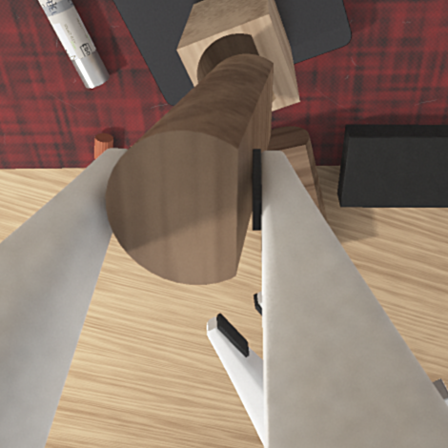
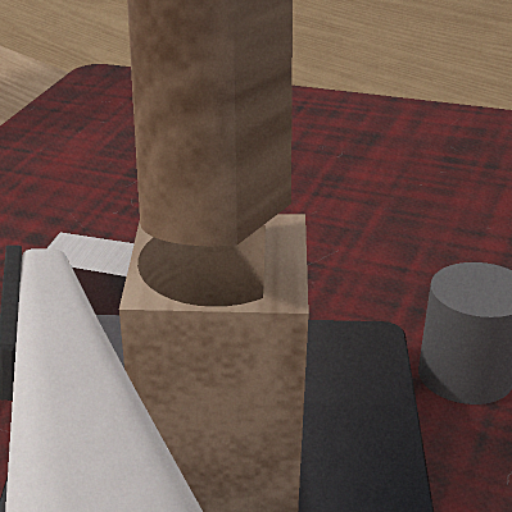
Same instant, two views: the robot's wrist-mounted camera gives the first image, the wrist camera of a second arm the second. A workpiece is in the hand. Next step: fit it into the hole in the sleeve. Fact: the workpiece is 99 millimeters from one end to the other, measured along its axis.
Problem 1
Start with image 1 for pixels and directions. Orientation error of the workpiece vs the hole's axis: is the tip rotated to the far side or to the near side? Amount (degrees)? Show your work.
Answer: Tip at [247, 98]
50 mm back along its center line: [226, 138]
If it were straight, that would be at [245, 171]
The difference has a component of 30.0 px to the near side
At about 2.93 px/mm, that's 30.0 / 2.93 = 10.2 mm
Its tail end leans asin(10.2 / 50) = 12° that way, so its tip points to the far side
Final answer: 12 degrees to the far side

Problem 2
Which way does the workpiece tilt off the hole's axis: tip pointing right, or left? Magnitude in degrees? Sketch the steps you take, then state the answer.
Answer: Tip at [247, 98]
50 mm back along its center line: [226, 138]
If it were straight, that would be at [245, 171]
The difference has a component of 19.6 px left
At about 3.44 px/mm, that's 19.6 / 3.44 = 5.7 mm
Its tail end leans asin(5.7 / 50) = 7° that way, so its tip points right
Final answer: 7 degrees right

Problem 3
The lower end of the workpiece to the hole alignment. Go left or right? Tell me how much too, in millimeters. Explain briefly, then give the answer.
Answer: Tip at [247, 98], hole at [240, 76]
Gap along the axis ≈ 13.0 mm
Pushed straight in, it lands at [247, 84]
Its miss has a component of 7.7 px right
Scale that way ≈ 2.51 px/mm
Offset = 7.7 / 2.51 = 3.1 mm
Final answer: 3.1 mm left

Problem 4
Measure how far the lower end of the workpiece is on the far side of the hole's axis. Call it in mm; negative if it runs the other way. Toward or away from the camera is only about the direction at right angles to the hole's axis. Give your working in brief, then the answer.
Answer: Image 1: tip at [247, 98], hole at [240, 76]
Image 2: tip at [221, 218], hole at [216, 259]
Let g be the gap along the axis, d the offset away from image 1's camera, and s the offset to the right in image 1
s ≈ 3.1 mm
In image 1 it looks 8.1 mm out along the axis: 0.39 g + 0.92 d - 0.02 s = 8.1
In image 2 it looks 8.3 mm out along the axis: 0.83 g - 0.49 d - 0.26 s = 8.3
Solving: g = 13.0 mm, d = 3.4 mm
Final answer: 3.4

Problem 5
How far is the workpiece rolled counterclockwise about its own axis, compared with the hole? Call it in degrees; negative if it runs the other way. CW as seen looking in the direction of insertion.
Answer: -22

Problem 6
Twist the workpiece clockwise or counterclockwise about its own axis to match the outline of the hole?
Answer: counterclockwise
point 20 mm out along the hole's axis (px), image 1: [239, 98]
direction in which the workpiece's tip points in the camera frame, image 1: [0.11, -0.38, 0.92]
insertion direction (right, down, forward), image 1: [0.01, -0.57, 0.82]
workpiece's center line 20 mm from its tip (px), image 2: [219, 122]
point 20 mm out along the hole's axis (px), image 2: [215, 178]
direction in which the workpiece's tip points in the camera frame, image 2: [0.09, 0.92, 0.39]
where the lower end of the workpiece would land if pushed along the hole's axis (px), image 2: [222, 270]

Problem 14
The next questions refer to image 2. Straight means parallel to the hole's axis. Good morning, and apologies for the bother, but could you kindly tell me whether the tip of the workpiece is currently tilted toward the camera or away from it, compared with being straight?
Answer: Toward
